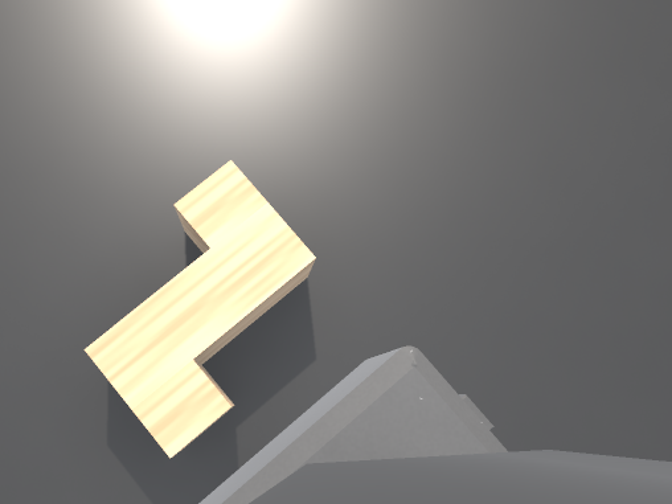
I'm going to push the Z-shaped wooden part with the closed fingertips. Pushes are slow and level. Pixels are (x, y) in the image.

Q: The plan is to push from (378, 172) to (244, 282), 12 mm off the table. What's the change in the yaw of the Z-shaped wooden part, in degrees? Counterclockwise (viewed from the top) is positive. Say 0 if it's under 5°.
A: 0
